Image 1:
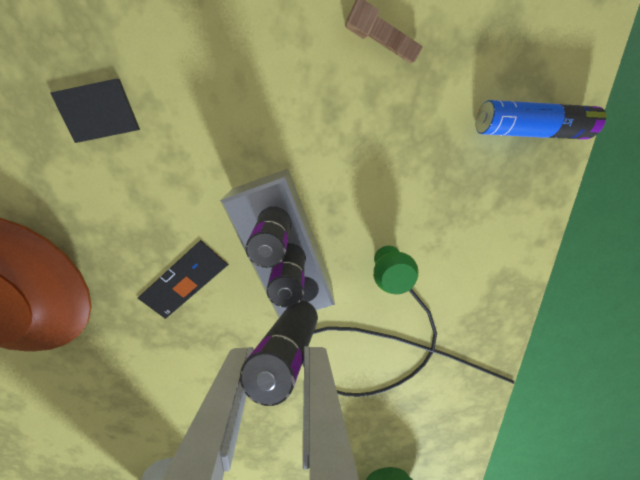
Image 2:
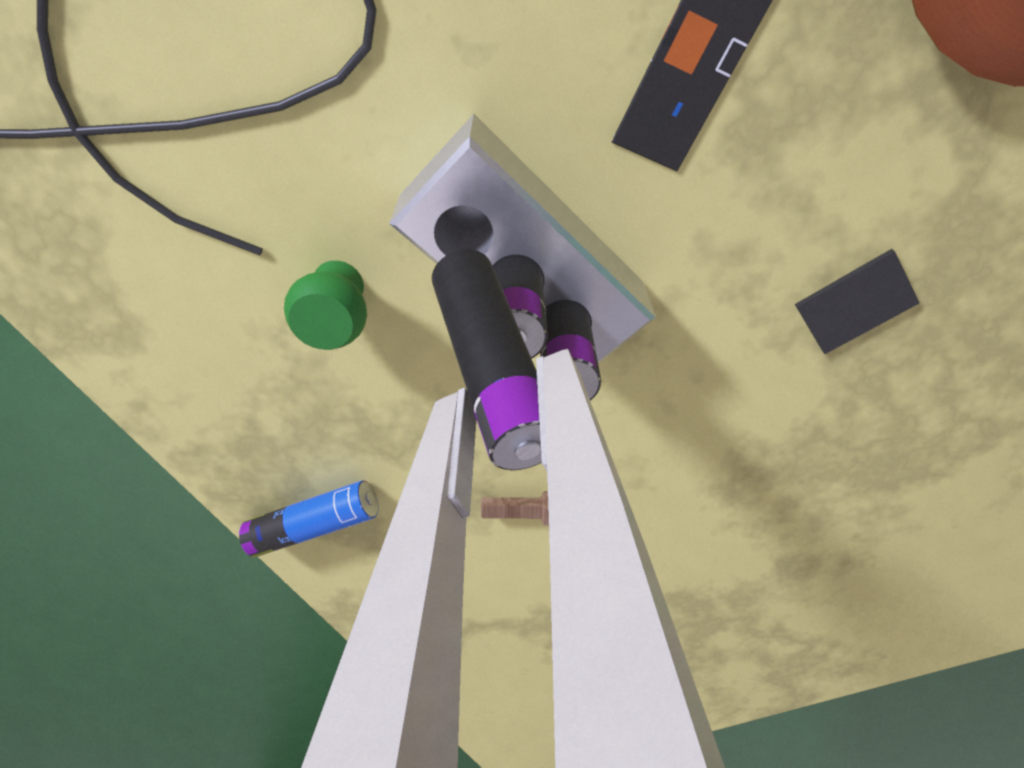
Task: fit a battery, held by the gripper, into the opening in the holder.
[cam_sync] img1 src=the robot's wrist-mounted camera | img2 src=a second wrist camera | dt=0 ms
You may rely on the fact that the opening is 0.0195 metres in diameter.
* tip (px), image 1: (301, 316)
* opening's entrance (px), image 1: (303, 289)
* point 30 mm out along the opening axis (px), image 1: (302, 320)
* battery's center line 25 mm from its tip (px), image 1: (291, 333)
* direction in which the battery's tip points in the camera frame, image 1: [0.11, -0.05, 0.99]
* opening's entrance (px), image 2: (463, 234)
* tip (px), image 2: (461, 273)
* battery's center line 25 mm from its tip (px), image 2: (483, 331)
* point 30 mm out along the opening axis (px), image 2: (457, 274)
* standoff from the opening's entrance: 28.5 mm
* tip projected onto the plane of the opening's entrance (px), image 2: (467, 236)
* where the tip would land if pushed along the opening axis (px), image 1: (302, 288)
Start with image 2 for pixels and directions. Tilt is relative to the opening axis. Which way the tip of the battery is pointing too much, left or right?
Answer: It points too much to the left.
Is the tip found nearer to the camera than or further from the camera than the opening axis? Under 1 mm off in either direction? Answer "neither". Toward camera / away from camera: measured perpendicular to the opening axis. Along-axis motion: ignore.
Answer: neither
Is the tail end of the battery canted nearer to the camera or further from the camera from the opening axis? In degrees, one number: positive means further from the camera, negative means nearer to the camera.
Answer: 12
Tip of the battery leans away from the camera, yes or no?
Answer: No
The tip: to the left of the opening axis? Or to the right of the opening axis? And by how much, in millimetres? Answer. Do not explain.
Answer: 1.2 mm right
